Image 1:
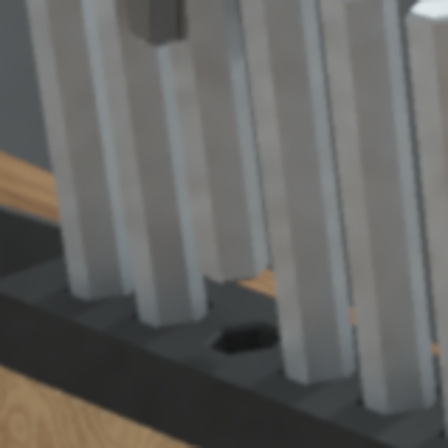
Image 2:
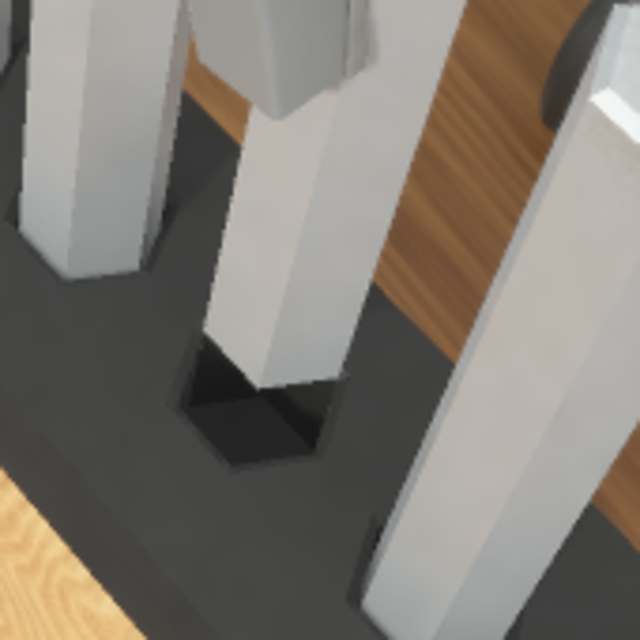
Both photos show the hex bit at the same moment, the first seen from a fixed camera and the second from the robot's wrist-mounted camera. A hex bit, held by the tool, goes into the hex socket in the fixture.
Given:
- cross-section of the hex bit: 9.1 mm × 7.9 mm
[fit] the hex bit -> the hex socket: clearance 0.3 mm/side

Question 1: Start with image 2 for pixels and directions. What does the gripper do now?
It's lined up and straight, so slide it straight in.
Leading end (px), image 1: [235, 272]
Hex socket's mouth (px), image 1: [245, 337]
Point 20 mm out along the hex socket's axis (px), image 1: [226, 193]
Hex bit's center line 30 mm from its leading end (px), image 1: [206, 48]
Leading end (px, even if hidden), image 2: [281, 323]
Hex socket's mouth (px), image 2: [258, 389]
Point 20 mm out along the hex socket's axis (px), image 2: [304, 222]
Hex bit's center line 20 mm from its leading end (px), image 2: [333, 135]
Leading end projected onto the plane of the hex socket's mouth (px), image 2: [262, 392]
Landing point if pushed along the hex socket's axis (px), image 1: [243, 337]
